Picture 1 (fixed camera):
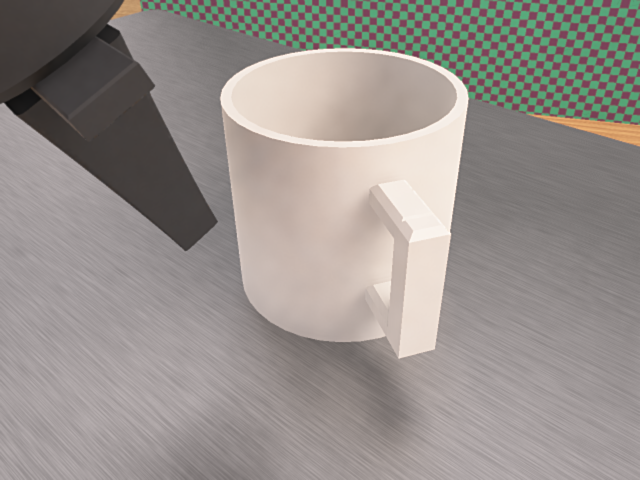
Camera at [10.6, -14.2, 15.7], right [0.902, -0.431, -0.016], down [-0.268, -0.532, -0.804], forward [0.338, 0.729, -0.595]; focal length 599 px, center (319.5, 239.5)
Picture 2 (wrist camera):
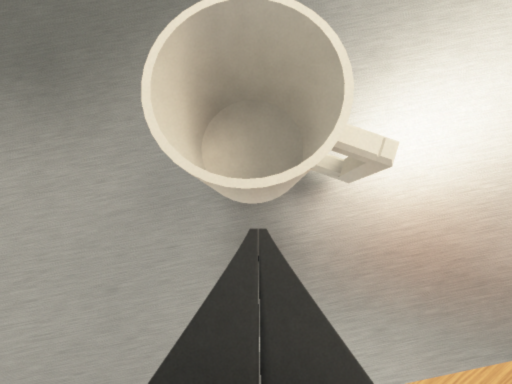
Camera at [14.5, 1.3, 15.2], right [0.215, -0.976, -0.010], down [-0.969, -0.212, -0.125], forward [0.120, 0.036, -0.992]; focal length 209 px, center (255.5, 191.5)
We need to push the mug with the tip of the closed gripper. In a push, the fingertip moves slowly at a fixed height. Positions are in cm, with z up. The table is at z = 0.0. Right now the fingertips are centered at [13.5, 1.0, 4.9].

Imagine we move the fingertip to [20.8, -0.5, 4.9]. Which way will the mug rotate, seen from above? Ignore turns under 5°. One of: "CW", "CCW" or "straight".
CCW

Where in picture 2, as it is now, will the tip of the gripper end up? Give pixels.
[316, 105]

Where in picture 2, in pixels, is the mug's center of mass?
[260, 135]

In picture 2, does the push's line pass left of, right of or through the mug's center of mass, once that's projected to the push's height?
Right of it
